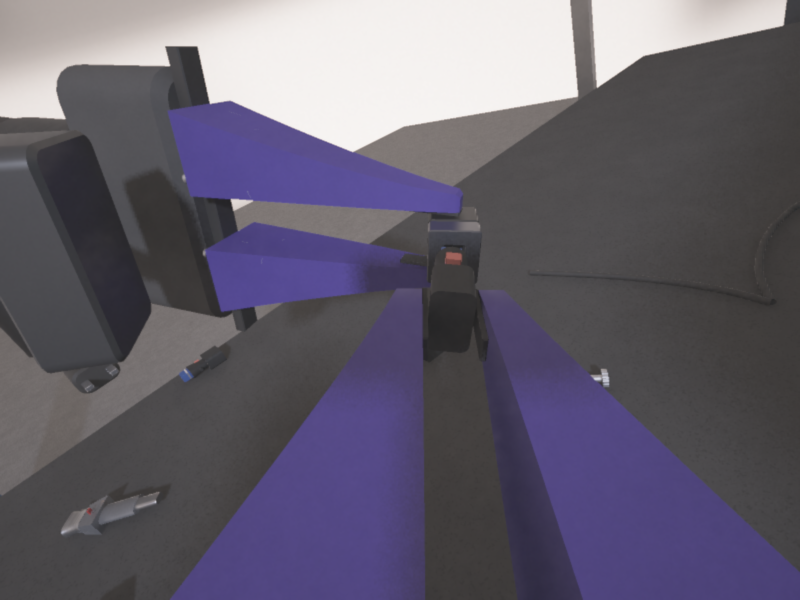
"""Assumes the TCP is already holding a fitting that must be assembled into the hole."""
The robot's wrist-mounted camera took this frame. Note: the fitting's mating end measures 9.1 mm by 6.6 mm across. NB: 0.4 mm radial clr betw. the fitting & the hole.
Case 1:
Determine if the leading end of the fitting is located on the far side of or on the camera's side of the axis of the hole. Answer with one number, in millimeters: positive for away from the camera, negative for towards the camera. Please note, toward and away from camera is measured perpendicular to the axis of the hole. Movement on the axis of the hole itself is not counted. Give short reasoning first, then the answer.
Tip at [450, 258], hole at [453, 258]
Gap along the axis ≈ 10.8 mm
Pushed straight in, it lands at [449, 245]
Its miss has a component of 13.7 px towards the camera
Scale that way ≈ 2.59 px/mm
Offset = 13.7 / 2.59 = 5.3 mm
Answer: -5.3

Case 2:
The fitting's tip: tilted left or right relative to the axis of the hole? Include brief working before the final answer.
Tip at [450, 258]
30 mm back along its center line: [450, 308]
If it were straight, that would be at [454, 308]
The difference has a component of 4.1 px left
At about 3.81 px/mm, that's 4.1 / 3.81 = 1.1 mm
Its tail end leans asin(1.1 / 30) = 2° that way, so its tip points right
Answer: right

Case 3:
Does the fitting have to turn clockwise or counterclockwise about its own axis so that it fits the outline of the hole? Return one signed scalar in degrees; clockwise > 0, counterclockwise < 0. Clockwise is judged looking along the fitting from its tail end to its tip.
-3

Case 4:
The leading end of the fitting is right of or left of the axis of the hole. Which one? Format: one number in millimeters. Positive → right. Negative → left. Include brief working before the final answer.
Tip at [450, 258], hole at [453, 258]
Gap along the axis ≈ 10.8 mm
Pushed straight in, it lands at [449, 245]
Its miss has a component of 3.1 px left
Scale that way ≈ 2.87 px/mm
Offset = 3.1 / 2.87 = 1.1 mm
Answer: -1.1

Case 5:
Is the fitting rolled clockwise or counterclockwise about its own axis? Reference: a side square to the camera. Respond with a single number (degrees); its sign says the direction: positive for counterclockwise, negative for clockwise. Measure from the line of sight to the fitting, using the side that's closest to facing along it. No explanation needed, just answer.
-6
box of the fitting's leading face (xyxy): [440, 247, 460, 270]
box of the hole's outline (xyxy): [442, 245, 465, 271]
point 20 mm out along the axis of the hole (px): [456, 286]
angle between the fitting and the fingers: 3°
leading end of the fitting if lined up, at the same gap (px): [454, 272]
